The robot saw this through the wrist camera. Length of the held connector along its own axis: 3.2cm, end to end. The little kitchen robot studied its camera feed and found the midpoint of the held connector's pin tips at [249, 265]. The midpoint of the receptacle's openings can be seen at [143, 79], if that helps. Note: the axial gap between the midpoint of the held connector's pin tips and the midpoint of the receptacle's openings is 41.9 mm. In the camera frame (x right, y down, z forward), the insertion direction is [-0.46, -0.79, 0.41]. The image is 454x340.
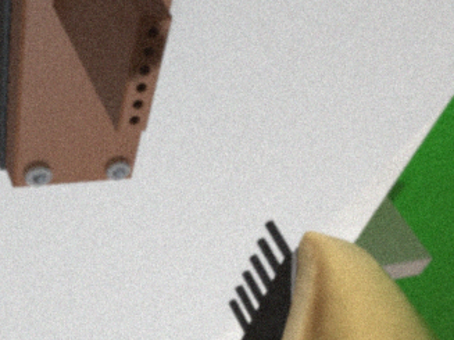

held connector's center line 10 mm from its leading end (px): [280, 320]
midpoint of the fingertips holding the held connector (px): [285, 310]
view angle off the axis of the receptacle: 42°
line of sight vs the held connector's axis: 60°
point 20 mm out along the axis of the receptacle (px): [189, 160]
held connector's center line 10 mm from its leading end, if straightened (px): [280, 320]
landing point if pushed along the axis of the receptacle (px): [144, 79]

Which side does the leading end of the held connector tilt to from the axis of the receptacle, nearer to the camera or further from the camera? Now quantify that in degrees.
0°
